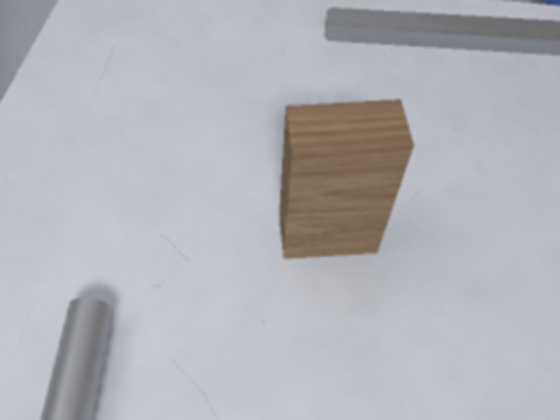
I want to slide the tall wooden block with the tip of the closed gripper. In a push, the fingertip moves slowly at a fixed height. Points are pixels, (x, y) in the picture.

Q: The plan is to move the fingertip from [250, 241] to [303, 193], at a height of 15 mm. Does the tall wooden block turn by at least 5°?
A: Yes.
